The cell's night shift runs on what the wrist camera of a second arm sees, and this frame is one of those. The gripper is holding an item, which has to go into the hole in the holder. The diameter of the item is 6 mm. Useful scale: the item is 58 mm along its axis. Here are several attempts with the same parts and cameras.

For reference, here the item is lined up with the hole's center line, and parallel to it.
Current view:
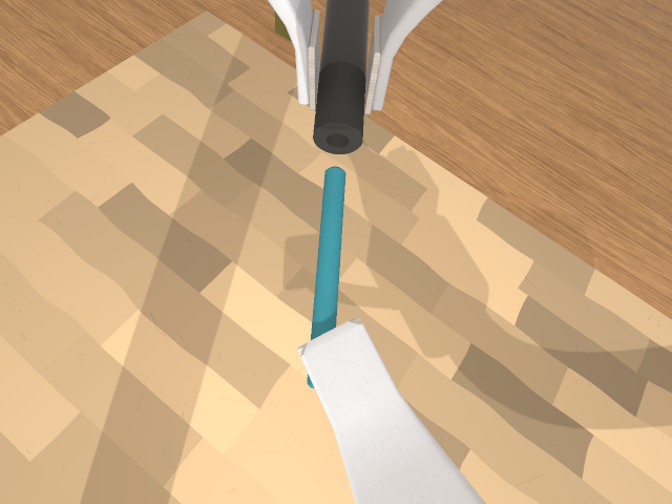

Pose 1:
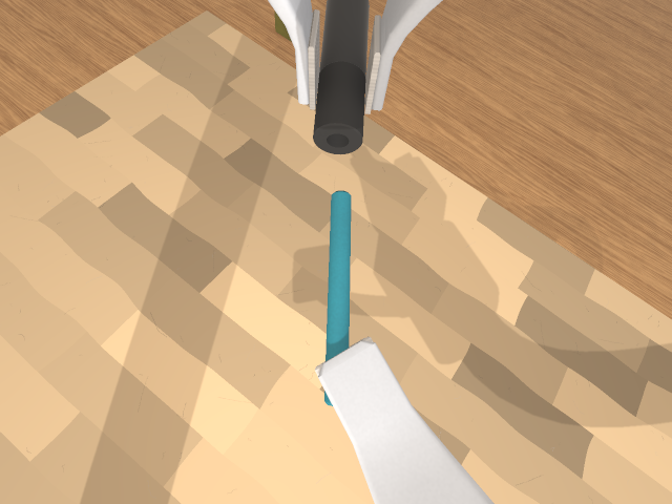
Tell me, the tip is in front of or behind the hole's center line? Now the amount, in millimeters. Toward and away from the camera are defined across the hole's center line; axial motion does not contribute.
Behind, 5.7 mm
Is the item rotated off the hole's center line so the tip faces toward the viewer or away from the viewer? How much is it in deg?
Toward, 1 degree
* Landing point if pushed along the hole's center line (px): (344, 152)
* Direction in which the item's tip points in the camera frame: [0.03, -0.96, 0.28]

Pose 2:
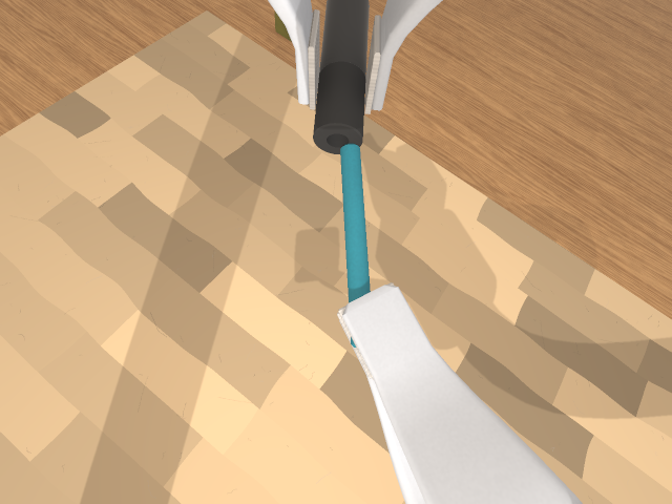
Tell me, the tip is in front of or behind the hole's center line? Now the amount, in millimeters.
Behind, 2.1 mm
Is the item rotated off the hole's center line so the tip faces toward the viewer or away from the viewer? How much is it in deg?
Toward, 3 degrees
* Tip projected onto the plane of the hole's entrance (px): (350, 146)
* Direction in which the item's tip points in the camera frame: [-0.05, -0.97, 0.24]

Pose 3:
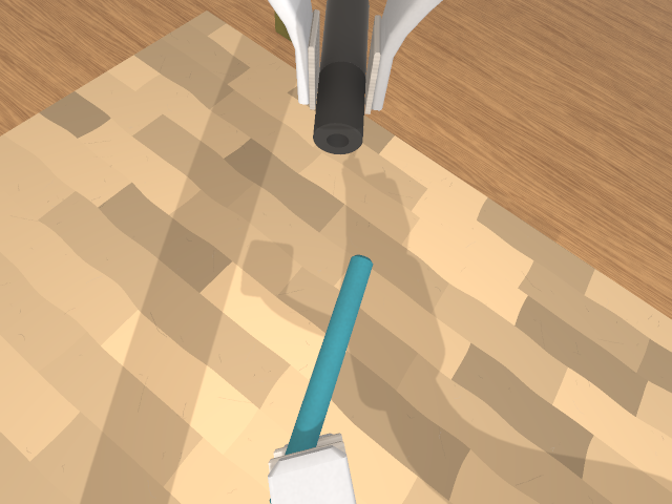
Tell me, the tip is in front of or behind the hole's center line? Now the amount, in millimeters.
In front, 0.2 mm
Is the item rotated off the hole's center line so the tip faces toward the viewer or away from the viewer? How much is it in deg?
Away, 2 degrees
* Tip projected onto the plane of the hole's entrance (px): (368, 141)
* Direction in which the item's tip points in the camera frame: [0.32, -0.90, 0.31]

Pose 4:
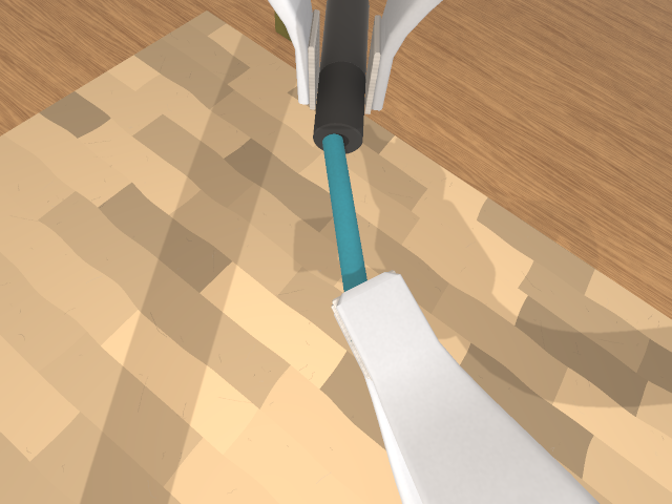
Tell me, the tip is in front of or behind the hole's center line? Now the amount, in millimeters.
In front, 1.5 mm
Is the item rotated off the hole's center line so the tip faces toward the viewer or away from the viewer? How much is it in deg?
Away, 5 degrees
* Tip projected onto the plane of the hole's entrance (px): (332, 137)
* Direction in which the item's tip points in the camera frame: [-0.13, -0.92, 0.37]
